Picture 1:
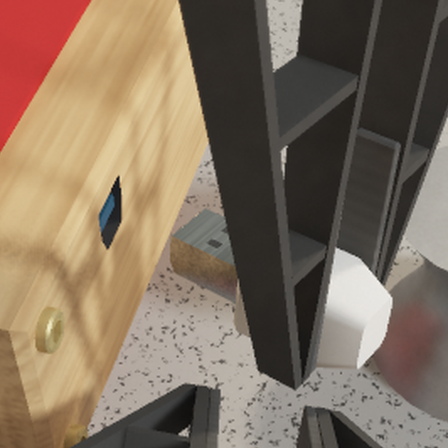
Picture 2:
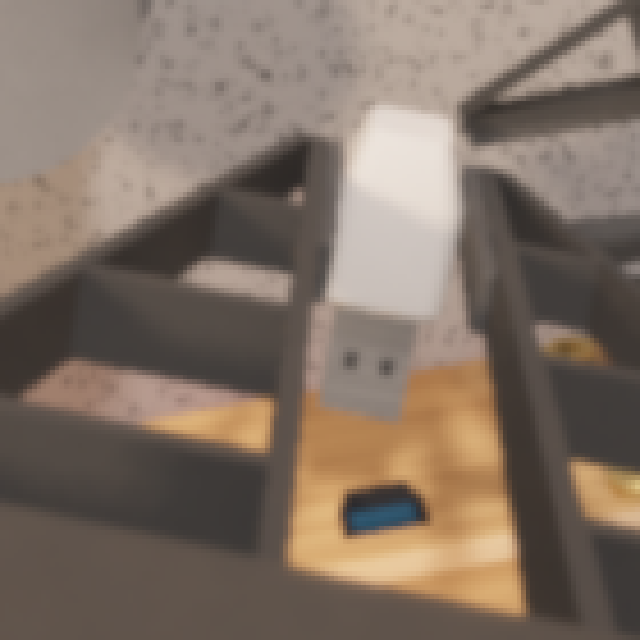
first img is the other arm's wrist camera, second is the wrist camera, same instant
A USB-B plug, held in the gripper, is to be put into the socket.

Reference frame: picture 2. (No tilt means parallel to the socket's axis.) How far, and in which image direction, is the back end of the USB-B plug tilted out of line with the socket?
19.4° to the right
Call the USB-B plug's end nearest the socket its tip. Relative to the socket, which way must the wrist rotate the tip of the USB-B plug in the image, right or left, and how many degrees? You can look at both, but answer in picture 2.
Right, 19.4 degrees
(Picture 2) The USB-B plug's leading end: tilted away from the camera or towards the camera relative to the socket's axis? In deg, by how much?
2.5° towards
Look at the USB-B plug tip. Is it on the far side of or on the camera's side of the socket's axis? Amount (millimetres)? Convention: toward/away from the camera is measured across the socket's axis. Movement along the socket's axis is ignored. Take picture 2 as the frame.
3.1 mm to the far side
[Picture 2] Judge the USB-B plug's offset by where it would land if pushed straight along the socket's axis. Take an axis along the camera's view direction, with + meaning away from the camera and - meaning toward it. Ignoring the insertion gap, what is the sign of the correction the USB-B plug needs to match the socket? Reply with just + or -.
-
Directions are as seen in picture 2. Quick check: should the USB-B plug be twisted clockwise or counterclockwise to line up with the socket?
counterclockwise
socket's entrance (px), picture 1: [111, 215]
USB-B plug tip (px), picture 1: [185, 241]
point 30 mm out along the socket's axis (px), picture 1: [326, 249]
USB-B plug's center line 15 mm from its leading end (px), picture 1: [278, 286]
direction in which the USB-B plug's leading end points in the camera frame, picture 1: [-0.77, -0.40, 0.49]
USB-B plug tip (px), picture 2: [358, 399]
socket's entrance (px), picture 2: [381, 507]
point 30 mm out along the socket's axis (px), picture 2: [332, 234]
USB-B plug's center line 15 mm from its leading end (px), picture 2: [385, 260]
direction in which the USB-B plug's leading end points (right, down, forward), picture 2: [-0.15, 0.97, 0.20]
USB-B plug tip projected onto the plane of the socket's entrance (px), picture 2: [375, 490]
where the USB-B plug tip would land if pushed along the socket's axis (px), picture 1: [114, 230]
